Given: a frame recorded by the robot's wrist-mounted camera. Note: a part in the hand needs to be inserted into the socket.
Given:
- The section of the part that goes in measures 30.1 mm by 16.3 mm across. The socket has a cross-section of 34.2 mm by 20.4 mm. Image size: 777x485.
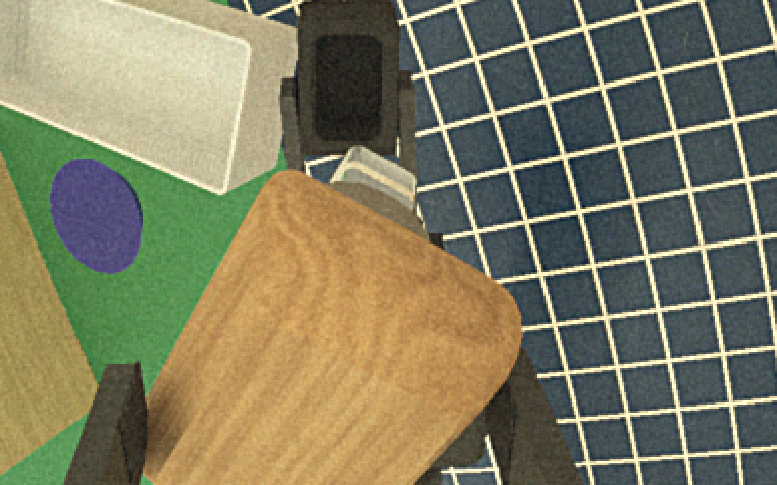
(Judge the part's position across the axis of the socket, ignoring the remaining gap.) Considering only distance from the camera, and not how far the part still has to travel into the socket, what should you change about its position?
Move it closer to the camera
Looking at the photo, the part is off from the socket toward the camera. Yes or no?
No
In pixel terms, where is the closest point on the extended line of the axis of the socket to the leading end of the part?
(353, 195)
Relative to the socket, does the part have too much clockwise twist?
Yes.
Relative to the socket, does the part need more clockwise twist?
No.
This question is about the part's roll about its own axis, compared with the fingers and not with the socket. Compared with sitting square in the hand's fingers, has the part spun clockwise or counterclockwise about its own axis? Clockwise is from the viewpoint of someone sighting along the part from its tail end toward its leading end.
Clockwise
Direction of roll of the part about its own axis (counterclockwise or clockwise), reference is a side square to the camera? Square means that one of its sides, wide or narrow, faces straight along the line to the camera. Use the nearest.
Clockwise
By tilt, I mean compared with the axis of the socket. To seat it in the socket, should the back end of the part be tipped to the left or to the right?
right
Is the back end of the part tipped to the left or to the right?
left
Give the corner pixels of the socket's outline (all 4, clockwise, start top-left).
(313, 36), (383, 36), (381, 142), (315, 142)
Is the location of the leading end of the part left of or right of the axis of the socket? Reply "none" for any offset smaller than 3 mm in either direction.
none
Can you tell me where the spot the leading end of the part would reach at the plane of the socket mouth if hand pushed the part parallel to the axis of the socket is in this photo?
(350, 95)
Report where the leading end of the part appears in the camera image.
(356, 201)
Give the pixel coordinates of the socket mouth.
(348, 90)
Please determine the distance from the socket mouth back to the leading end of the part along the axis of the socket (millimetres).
69
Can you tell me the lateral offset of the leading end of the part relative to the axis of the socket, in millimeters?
2
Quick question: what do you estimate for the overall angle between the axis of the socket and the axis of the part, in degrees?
7
